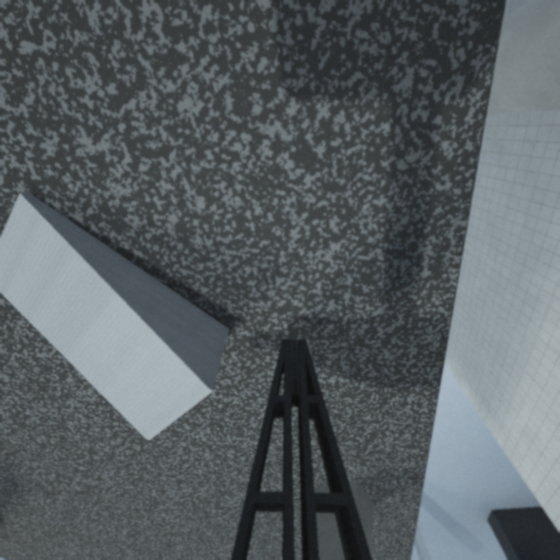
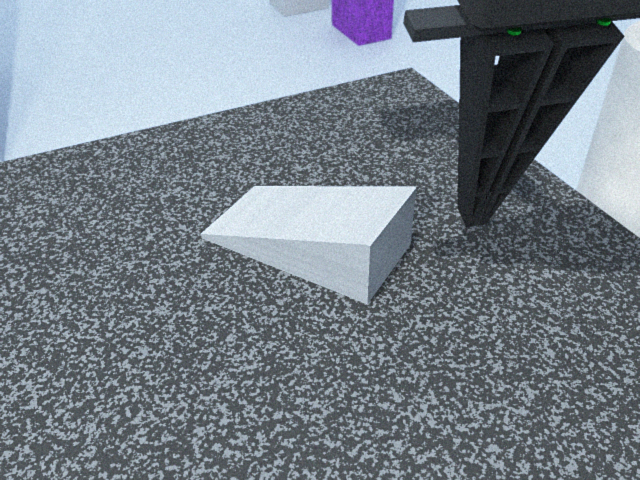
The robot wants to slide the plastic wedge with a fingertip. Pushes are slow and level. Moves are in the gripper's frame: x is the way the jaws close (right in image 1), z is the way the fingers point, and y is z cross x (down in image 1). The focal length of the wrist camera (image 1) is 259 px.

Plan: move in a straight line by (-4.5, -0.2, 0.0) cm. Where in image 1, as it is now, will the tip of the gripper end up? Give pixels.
(196, 342)

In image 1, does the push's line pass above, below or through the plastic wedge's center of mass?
Through it

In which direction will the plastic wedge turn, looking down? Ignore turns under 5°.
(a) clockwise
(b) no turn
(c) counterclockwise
b

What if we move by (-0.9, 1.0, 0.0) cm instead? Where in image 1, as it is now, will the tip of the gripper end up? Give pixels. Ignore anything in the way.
(274, 358)

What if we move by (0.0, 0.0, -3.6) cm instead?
(295, 434)

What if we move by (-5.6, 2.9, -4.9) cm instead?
(153, 488)

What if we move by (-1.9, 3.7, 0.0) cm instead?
(255, 382)
